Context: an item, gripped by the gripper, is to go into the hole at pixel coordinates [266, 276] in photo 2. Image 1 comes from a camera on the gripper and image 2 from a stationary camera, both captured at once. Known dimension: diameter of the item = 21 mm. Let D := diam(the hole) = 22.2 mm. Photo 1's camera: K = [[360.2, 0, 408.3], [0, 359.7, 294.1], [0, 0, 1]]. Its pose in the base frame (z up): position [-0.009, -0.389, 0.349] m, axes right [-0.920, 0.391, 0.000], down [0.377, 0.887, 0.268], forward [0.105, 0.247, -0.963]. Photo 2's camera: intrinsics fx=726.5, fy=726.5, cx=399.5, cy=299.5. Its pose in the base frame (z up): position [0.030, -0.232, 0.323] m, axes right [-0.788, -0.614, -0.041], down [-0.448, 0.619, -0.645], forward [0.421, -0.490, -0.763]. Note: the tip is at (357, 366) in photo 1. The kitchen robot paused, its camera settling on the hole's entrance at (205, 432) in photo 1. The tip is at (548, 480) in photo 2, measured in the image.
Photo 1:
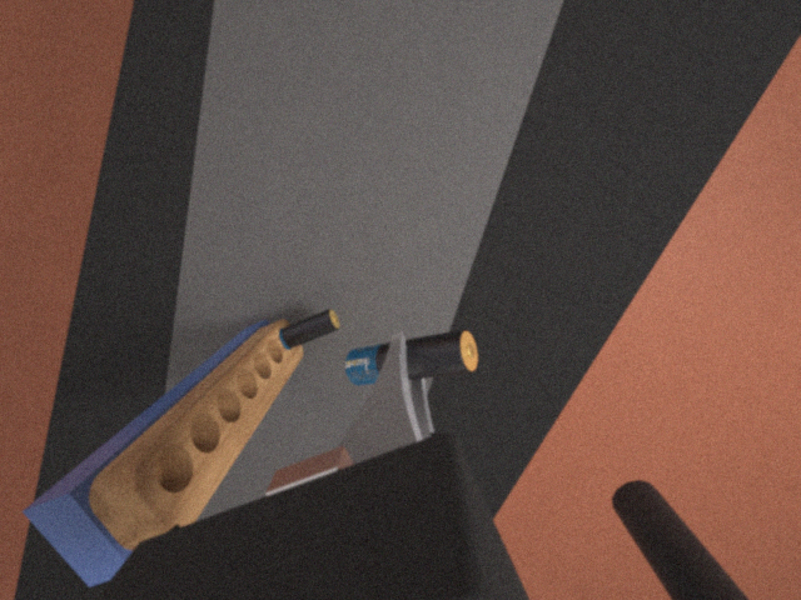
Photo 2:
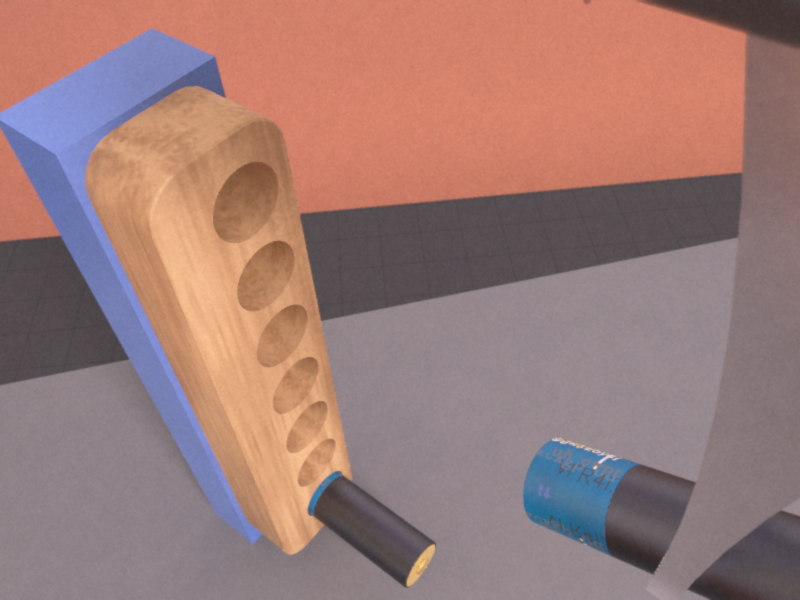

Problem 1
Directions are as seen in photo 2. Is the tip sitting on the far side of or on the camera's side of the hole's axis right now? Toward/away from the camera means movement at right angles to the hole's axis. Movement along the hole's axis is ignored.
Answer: Far side
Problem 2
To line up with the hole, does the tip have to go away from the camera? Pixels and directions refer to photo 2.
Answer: No
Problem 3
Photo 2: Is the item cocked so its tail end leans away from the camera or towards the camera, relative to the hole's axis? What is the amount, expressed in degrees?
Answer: Towards, 23 degrees
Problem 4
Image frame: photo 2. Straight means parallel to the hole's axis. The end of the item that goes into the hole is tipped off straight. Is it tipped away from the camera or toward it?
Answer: away
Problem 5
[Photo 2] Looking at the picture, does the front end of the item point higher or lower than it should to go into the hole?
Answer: lower
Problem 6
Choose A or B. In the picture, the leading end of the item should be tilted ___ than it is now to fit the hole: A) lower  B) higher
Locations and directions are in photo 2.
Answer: B
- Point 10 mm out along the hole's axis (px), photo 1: (221, 427)
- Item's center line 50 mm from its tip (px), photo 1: (432, 355)
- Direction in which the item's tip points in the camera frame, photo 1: [-0.84, 0.21, 0.50]
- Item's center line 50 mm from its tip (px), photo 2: (766, 563)
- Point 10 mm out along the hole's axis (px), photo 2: (292, 292)
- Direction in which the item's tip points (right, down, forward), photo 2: [-0.68, -0.14, 0.72]
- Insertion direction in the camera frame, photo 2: [-0.79, -0.45, 0.42]
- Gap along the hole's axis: 93.1 mm
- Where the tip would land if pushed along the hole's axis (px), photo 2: (271, 305)
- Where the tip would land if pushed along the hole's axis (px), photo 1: (217, 421)
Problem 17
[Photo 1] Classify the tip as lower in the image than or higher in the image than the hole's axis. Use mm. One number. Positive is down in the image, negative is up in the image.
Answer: -3.6
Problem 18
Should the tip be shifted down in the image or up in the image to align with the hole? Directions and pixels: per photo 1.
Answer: Down
